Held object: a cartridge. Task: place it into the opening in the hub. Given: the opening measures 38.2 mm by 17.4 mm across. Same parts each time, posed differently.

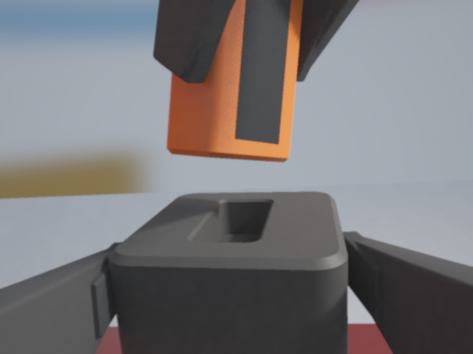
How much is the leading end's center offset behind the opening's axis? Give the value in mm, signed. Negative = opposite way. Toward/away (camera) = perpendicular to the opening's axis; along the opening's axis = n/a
0.0

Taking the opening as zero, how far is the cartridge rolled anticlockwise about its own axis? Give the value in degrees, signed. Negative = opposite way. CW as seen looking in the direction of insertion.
-28

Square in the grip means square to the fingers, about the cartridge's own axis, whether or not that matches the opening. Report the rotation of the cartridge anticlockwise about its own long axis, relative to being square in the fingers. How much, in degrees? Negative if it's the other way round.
0
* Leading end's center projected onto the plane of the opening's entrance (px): (236, 216)
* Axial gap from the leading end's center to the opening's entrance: 17.1 mm

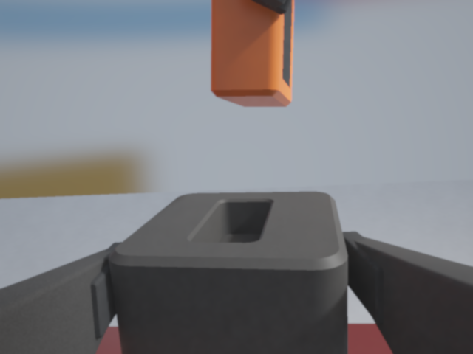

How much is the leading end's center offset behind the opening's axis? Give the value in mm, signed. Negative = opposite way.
3.0

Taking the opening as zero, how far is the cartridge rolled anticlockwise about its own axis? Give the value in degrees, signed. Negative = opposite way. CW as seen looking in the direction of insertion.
-2
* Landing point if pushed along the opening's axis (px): (261, 212)
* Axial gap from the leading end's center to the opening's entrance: 32.2 mm

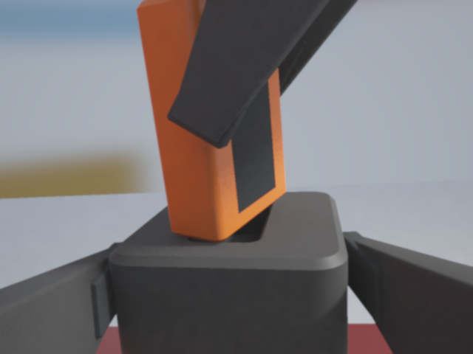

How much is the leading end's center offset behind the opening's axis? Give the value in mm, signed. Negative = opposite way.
-2.4

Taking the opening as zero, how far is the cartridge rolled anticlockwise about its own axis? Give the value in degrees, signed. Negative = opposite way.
-22

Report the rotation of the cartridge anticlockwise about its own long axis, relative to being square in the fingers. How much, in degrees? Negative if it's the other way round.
-22
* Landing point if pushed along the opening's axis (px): (234, 219)
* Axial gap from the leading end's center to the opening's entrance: 1.9 mm

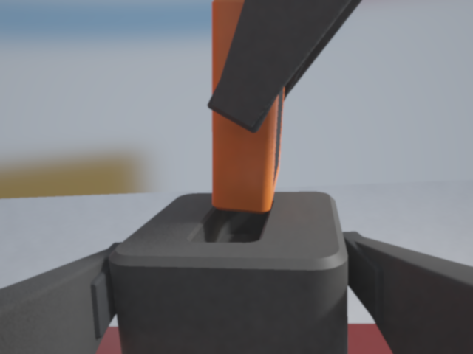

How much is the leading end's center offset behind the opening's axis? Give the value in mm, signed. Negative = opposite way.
14.2

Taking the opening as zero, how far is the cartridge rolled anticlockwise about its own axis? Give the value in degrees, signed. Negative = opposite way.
0

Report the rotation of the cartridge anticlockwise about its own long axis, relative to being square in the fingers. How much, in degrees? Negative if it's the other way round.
0
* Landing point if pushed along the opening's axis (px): (250, 202)
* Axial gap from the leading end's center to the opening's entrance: 5.0 mm
